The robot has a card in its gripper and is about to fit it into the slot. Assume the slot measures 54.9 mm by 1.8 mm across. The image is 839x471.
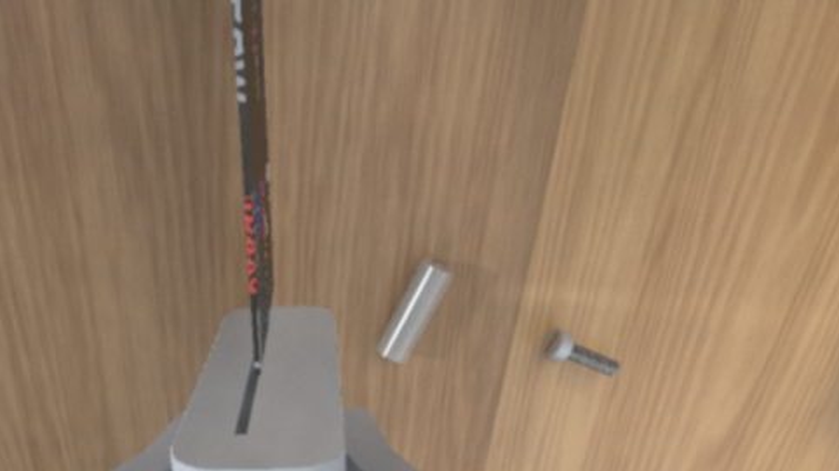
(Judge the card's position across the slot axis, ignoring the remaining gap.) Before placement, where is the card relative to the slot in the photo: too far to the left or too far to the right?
It's too far to the right.
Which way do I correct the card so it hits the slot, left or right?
left
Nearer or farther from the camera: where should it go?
nearer
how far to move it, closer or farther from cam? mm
closer, 9.6 mm
